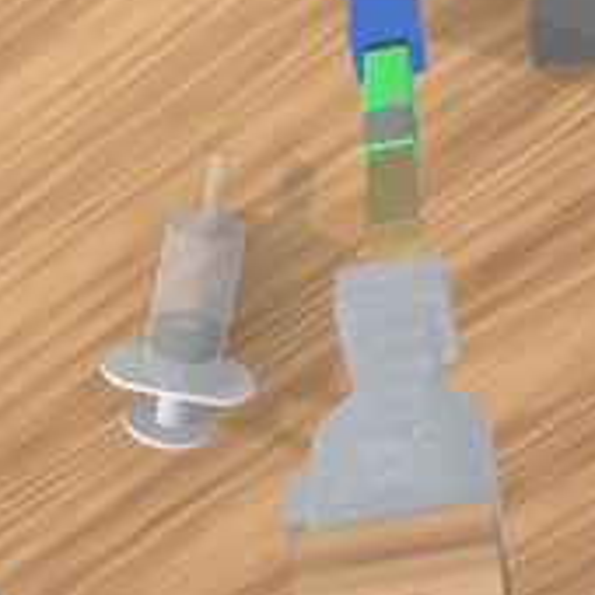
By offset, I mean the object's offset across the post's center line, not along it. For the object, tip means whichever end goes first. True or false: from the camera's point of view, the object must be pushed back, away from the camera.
False
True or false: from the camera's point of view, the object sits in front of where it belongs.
False
